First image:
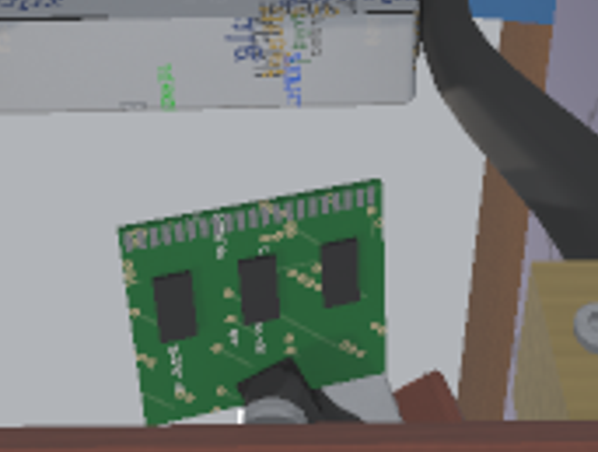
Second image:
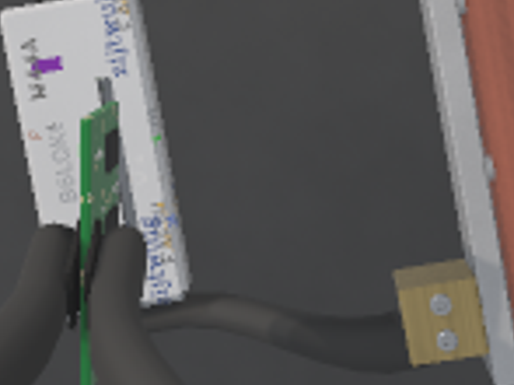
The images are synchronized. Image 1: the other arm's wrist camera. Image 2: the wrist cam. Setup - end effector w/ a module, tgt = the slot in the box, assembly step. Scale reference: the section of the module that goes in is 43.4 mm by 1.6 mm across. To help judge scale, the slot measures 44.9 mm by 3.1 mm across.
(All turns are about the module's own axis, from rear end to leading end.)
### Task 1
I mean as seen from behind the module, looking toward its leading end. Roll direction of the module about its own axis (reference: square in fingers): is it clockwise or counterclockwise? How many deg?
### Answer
0°
